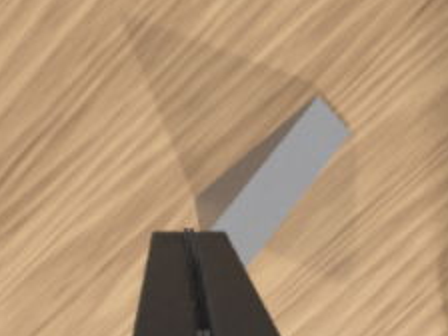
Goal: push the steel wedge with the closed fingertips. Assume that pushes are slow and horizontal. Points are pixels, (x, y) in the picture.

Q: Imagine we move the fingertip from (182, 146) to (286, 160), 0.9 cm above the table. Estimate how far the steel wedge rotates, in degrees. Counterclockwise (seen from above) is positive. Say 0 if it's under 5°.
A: -30
